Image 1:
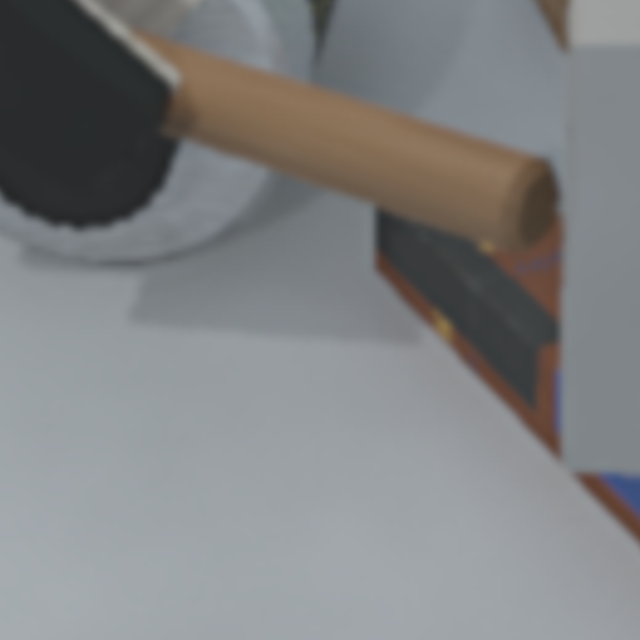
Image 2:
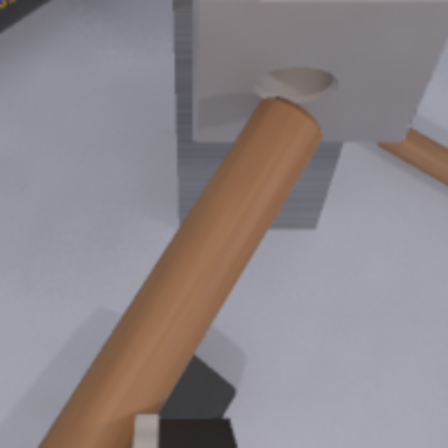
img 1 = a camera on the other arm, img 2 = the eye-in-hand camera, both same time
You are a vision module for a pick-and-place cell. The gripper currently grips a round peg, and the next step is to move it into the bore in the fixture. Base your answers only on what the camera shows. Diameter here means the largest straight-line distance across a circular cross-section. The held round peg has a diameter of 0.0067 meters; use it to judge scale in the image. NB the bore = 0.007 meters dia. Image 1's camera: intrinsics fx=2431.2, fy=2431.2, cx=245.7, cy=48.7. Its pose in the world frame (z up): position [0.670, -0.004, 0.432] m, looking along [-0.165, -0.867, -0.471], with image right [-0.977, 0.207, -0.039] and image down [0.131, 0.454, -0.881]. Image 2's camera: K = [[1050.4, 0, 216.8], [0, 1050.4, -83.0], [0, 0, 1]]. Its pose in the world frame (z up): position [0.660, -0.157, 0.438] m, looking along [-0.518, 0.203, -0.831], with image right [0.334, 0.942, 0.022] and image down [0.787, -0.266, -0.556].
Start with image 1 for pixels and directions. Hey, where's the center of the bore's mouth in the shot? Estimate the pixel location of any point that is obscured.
(566, 176)

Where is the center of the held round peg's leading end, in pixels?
(539, 208)

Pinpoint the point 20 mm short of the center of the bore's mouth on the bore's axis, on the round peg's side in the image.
(264, 167)

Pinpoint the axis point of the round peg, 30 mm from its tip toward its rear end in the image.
(197, 97)

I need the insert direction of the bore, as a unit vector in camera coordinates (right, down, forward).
[0.99, 0.02, -0.13]

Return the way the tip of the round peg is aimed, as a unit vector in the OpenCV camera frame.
[0.77, 0.24, -0.60]

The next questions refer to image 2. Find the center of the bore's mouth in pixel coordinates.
(295, 86)

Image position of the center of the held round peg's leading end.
(295, 113)

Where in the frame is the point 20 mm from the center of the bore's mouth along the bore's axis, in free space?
(308, 309)

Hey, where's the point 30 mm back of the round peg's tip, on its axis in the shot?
(111, 410)

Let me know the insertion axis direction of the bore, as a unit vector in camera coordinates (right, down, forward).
[-0.01, -0.83, 0.56]

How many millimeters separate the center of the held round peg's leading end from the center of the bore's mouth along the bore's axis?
1.7 mm

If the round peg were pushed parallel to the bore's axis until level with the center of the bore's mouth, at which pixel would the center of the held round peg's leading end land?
(294, 97)

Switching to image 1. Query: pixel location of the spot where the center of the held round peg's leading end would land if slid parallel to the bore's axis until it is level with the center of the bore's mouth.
(565, 209)

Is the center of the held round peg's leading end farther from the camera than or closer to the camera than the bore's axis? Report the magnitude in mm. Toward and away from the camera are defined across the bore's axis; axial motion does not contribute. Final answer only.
Farther, 1.2 mm

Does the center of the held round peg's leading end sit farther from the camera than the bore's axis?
Yes

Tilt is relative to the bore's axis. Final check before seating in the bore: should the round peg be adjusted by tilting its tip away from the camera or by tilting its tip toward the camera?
It should be adjusted by tilting its tip 30° away from the camera.

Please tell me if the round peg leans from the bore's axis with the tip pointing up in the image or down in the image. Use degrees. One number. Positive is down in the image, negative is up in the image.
14

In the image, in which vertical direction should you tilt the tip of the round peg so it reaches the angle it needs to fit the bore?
Up
